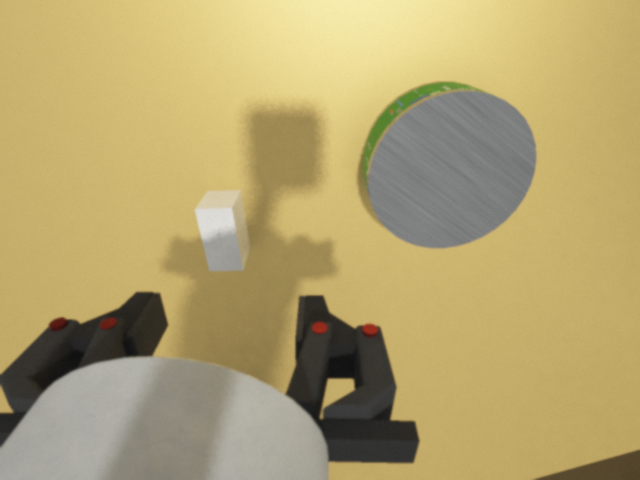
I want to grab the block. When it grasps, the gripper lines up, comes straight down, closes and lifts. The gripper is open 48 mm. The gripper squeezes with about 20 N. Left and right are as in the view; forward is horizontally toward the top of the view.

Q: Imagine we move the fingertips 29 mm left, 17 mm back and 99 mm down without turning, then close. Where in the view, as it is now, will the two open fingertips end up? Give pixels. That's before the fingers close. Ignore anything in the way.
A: [185, 221] and [262, 223]

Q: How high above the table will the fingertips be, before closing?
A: 15 mm

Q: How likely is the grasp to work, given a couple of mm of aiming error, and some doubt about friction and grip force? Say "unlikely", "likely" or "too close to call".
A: likely
